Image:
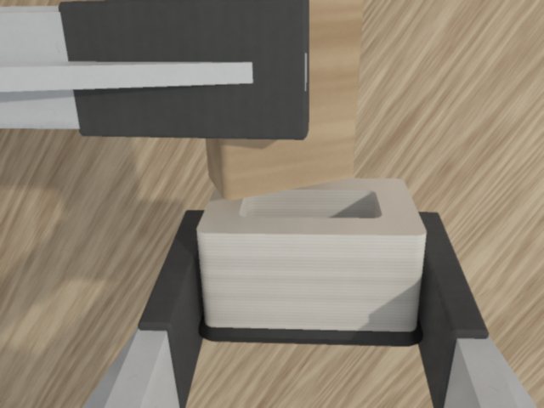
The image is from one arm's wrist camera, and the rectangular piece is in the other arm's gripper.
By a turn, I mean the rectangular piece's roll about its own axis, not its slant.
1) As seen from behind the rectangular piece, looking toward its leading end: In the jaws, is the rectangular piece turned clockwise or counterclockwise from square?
counterclockwise
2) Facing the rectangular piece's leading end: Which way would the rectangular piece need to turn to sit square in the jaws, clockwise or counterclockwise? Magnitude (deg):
counterclockwise, 29 degrees
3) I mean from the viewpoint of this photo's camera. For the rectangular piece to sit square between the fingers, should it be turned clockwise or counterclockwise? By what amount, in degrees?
clockwise, 29 degrees
